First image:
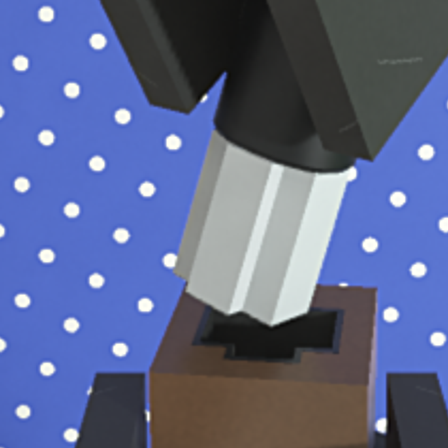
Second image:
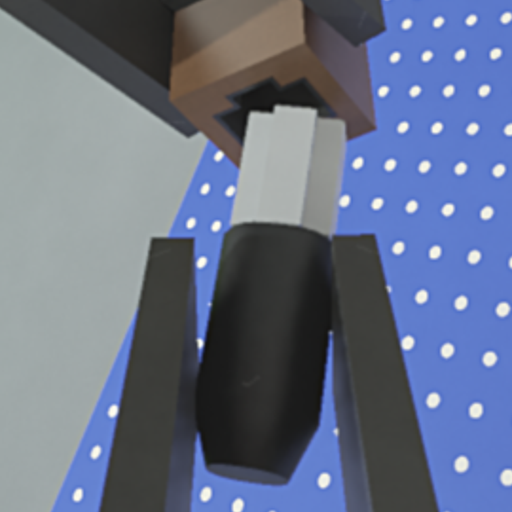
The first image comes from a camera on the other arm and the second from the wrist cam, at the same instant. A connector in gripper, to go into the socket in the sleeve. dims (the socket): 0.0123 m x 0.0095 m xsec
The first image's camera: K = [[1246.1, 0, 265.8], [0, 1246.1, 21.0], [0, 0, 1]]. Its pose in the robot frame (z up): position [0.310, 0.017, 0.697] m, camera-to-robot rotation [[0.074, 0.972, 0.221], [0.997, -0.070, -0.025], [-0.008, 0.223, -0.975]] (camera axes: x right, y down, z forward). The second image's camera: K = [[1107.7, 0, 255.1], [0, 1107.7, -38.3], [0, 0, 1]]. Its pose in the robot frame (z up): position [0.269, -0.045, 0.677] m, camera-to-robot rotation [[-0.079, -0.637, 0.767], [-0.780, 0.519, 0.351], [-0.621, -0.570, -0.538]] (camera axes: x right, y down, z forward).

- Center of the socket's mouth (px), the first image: (270, 326)
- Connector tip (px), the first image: (239, 294)
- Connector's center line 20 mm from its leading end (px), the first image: (297, 96)
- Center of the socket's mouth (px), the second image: (275, 115)
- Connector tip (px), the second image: (299, 127)
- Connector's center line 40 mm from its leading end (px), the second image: (247, 470)
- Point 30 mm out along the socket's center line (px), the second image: (281, 329)
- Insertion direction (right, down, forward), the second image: [-0.01, -0.66, 0.76]
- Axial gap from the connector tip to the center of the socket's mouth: 2.9 mm
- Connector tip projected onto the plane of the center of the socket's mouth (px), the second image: (298, 110)
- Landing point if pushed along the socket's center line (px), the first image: (239, 321)

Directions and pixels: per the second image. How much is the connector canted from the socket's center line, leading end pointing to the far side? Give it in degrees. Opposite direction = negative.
-13.5

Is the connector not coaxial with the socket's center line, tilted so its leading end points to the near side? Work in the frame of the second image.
Yes

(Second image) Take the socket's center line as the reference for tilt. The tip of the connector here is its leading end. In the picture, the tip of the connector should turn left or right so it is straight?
left

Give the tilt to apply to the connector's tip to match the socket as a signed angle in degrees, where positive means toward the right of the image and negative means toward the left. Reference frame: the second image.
-10.2°

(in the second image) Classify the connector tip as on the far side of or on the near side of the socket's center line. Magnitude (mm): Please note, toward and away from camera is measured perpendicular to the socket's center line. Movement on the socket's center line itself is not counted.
Near side, 0.9 mm

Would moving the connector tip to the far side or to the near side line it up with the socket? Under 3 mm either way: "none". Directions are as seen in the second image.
none

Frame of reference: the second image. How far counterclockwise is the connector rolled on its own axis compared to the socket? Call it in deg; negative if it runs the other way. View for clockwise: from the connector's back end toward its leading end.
-26.7

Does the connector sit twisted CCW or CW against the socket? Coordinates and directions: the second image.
It sits twisted 26.7° CW.

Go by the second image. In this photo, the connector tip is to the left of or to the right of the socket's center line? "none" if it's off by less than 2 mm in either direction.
Right

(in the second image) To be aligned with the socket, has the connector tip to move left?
Yes
